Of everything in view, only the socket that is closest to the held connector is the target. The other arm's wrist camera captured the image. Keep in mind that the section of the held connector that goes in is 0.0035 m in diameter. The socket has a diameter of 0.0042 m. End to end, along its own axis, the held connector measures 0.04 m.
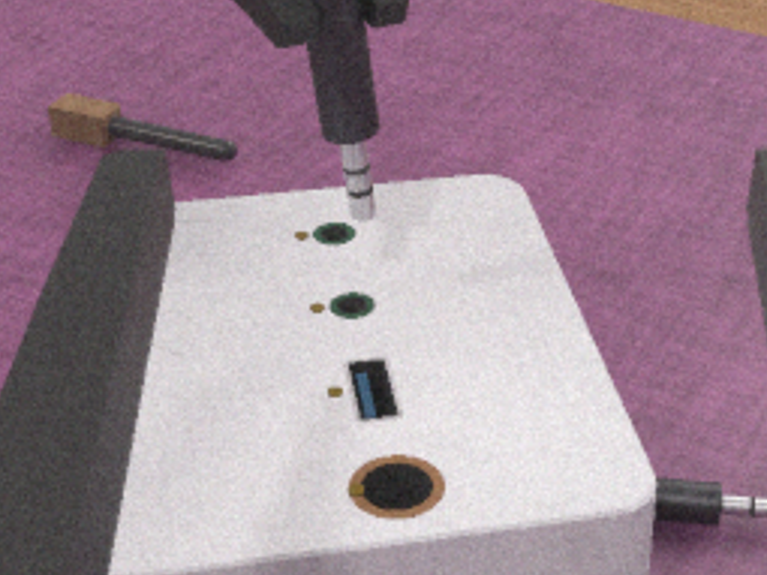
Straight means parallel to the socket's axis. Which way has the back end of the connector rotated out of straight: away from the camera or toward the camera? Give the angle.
Toward the camera, 3°
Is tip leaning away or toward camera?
away
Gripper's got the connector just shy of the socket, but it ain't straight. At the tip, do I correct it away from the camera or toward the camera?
Toward
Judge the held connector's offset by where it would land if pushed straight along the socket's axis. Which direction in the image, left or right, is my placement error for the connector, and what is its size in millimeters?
Right, 2.0 mm
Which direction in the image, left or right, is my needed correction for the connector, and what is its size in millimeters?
Left, 2.0 mm
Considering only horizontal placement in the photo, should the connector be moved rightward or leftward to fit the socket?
It should be moved leftward.
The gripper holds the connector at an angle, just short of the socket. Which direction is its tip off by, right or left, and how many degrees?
Right, 6 degrees
